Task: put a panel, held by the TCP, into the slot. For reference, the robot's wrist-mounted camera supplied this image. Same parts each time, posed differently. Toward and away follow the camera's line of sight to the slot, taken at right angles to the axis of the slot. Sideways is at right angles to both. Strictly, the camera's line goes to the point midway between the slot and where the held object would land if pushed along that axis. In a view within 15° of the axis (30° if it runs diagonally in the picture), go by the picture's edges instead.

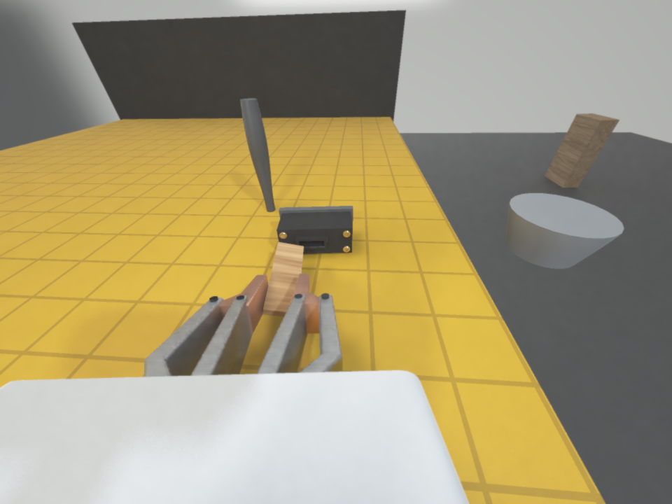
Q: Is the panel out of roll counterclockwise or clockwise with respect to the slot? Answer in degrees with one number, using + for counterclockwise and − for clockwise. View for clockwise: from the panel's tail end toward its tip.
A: -16
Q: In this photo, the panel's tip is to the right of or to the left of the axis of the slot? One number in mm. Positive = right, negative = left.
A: -18.4
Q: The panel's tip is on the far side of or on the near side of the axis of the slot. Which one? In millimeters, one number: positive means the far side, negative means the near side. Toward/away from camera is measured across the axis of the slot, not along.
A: -2.6
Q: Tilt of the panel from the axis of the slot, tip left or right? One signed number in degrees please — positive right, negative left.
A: -2

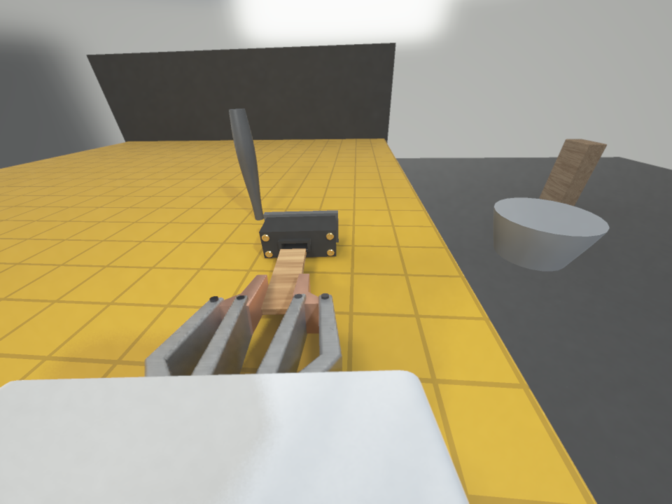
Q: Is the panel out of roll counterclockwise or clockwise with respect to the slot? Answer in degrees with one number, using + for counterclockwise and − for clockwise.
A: 0
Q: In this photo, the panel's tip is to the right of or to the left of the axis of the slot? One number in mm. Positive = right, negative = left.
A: 0.0
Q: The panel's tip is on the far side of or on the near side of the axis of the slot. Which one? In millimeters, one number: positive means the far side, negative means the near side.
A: 0.0
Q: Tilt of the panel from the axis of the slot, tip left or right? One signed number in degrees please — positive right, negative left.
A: 0

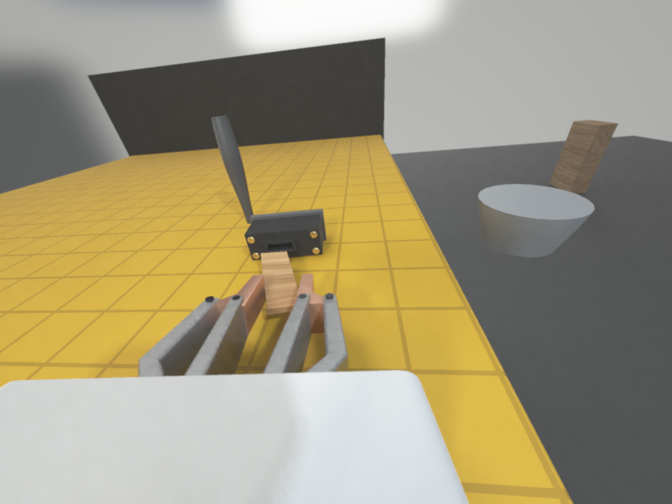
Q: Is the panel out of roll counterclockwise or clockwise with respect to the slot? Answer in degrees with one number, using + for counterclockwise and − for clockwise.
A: -11
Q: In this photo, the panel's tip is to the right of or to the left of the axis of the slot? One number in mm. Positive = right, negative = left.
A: -2.8
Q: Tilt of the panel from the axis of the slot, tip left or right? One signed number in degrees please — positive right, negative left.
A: -15

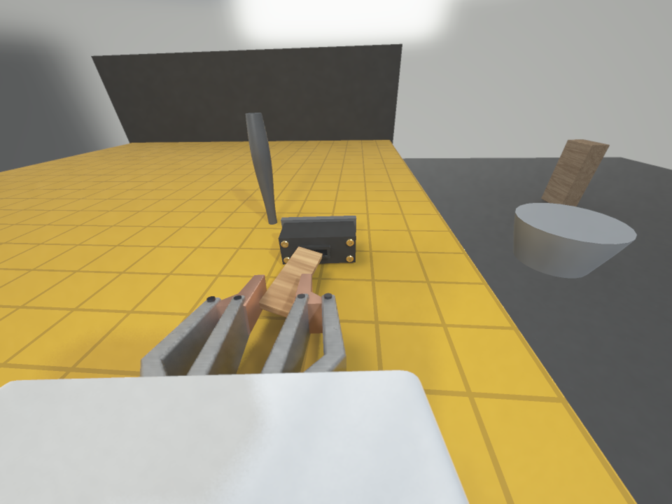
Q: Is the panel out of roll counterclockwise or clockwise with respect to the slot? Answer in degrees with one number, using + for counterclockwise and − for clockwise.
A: -12
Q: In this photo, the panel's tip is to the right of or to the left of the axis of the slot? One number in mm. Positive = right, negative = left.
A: -3.5
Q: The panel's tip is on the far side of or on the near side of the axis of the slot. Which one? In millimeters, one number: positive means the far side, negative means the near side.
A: -2.6
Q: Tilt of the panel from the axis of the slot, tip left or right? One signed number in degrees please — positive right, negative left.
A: 15

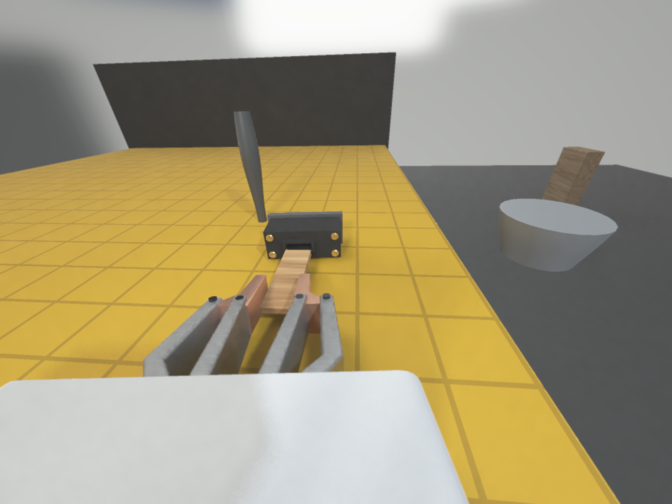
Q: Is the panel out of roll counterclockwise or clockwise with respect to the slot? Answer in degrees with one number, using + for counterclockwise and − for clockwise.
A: 0
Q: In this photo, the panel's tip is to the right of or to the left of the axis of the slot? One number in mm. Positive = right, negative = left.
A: 0.7
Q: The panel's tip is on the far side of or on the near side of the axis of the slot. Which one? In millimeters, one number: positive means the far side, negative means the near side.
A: 2.0
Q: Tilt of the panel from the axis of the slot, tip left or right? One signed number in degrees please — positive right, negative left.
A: 4
